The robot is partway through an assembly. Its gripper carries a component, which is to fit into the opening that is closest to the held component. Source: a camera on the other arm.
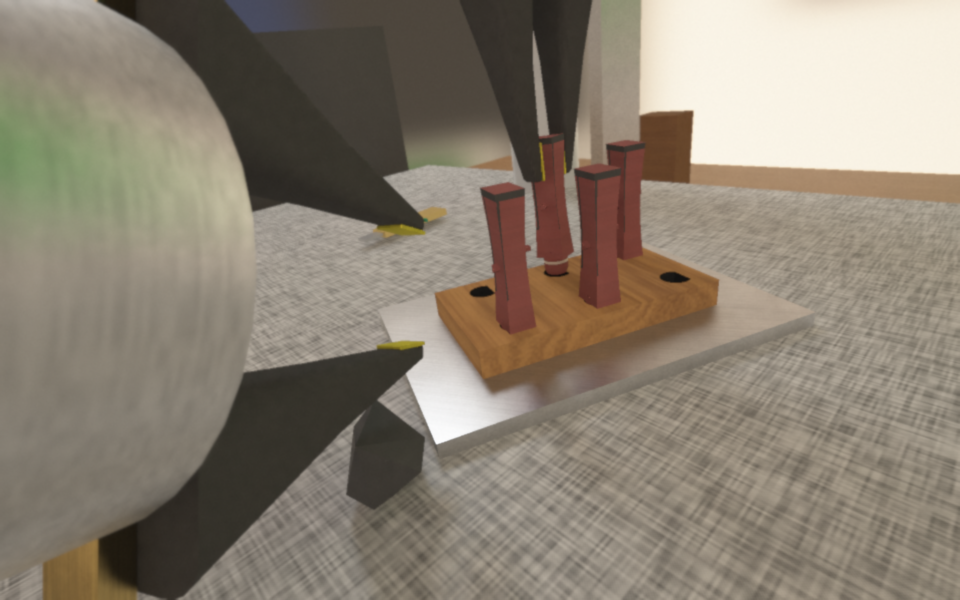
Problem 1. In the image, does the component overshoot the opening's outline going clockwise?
No.
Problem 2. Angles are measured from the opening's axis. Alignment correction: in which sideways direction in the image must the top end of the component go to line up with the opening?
Right
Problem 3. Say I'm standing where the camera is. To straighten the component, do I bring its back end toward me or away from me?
Toward
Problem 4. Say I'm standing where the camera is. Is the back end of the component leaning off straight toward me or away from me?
Away
